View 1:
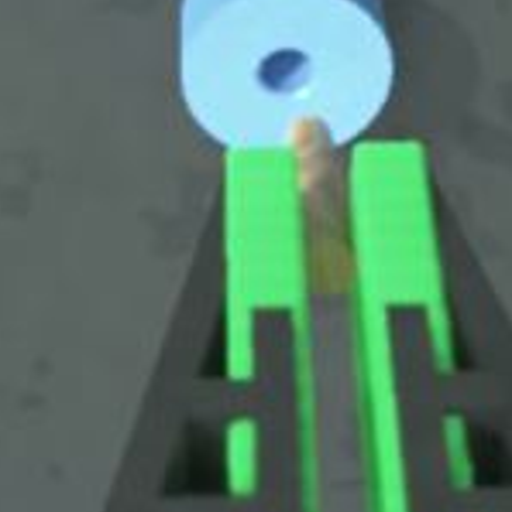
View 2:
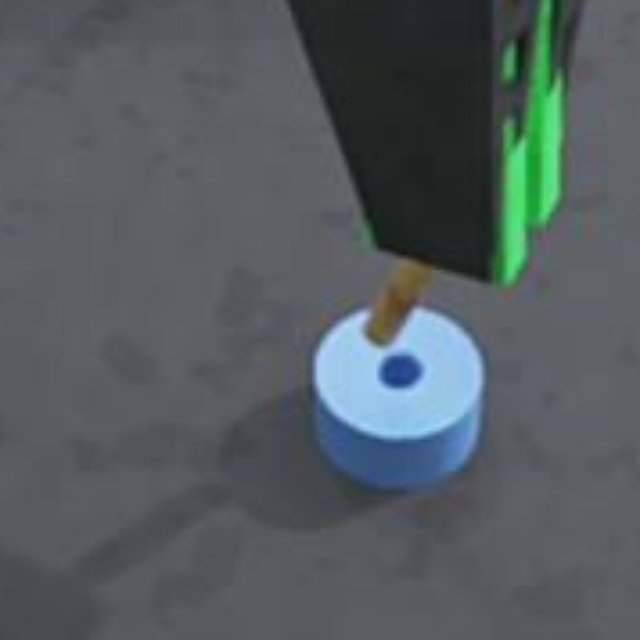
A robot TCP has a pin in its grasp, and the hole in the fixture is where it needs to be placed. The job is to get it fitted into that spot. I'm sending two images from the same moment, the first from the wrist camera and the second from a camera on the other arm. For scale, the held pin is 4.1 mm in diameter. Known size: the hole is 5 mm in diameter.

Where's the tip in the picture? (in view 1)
(309, 138)
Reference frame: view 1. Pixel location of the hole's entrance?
(287, 74)
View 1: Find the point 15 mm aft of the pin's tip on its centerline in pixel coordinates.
(318, 198)
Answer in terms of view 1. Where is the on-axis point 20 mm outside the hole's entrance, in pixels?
(301, 218)
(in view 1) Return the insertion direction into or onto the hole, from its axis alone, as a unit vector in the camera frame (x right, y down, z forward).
[-0.08, -0.46, 0.88]
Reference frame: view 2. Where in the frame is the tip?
(379, 332)
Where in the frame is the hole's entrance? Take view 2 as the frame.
(398, 369)
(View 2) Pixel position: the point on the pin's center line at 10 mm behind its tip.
(409, 283)
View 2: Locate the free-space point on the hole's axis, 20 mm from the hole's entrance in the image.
(402, 248)
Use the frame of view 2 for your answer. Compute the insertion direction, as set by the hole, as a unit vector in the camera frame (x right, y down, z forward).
[0.01, 0.77, 0.64]
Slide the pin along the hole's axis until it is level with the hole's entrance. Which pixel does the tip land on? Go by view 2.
(378, 374)
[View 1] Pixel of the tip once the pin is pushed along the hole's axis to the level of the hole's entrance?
(304, 89)
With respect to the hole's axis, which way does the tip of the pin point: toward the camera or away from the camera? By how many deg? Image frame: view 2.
7° away
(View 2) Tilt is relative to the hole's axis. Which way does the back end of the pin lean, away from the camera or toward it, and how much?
Toward the camera, 7 degrees.
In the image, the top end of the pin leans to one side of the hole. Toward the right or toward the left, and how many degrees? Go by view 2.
Toward the right, 18°
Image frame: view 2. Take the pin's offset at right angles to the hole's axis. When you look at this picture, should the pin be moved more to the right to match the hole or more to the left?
right
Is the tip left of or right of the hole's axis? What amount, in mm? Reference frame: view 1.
1.4 mm right
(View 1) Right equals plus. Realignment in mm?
-1.4 mm
